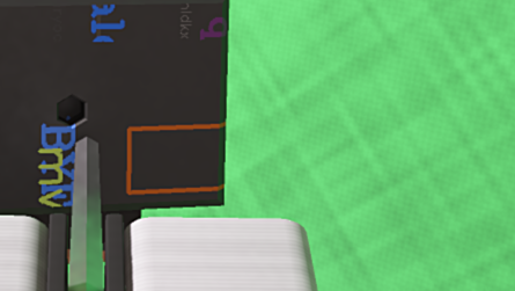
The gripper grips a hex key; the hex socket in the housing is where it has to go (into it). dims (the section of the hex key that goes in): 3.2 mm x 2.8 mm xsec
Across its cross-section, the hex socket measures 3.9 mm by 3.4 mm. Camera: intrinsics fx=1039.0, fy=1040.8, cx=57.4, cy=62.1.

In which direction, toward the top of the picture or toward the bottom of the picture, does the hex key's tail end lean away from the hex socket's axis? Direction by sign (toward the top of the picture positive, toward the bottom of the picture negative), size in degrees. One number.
0
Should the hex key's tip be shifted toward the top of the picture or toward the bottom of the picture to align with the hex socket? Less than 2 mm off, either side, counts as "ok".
Up
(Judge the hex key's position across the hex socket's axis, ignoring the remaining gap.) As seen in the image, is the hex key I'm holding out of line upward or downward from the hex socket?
downward
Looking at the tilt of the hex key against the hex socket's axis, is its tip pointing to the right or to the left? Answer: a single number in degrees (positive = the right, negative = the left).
10
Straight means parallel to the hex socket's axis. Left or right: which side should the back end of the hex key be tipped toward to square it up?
Right
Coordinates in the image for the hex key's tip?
(86, 148)
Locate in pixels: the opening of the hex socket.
(72, 111)
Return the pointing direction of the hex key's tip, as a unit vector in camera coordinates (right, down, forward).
[0.03, -0.16, 0.99]
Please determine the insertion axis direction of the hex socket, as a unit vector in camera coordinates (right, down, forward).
[-0.15, -0.16, 0.98]
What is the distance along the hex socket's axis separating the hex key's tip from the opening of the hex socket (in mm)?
2.6
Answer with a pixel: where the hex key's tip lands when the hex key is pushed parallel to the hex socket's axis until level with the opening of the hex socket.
(83, 144)
